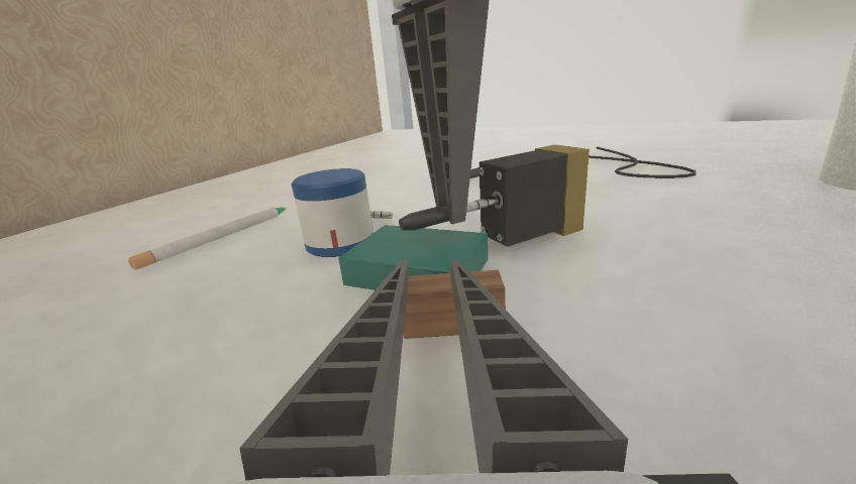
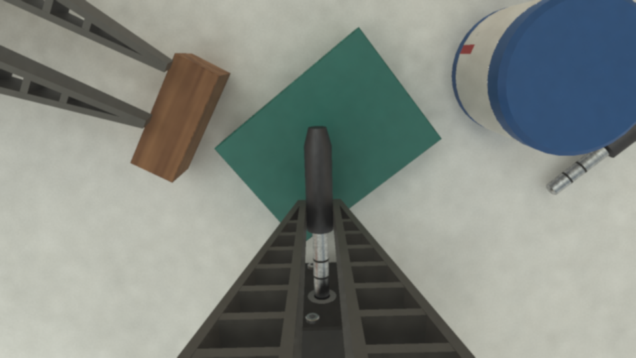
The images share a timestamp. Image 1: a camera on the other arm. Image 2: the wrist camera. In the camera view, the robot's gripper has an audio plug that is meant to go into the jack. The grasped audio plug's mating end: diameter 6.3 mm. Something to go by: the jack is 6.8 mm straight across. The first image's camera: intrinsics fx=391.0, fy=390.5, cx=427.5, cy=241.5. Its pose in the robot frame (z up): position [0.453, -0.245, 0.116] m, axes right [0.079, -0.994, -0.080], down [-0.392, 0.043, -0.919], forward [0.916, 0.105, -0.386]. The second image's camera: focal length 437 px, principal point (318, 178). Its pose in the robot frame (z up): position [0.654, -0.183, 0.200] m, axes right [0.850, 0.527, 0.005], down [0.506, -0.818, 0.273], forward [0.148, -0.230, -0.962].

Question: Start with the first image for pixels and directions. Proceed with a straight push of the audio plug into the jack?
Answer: Yes. It's lined up and straight, so push it straight in.
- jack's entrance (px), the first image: (497, 199)
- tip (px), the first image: (497, 199)
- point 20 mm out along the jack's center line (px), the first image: (472, 206)
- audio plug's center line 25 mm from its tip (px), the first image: (465, 207)
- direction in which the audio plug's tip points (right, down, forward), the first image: [0.87, -0.25, 0.42]
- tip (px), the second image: (322, 295)
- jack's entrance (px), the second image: (322, 295)
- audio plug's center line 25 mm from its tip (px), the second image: (320, 240)
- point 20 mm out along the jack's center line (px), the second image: (320, 252)
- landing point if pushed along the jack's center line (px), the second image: (322, 295)
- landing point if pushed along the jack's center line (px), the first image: (497, 199)
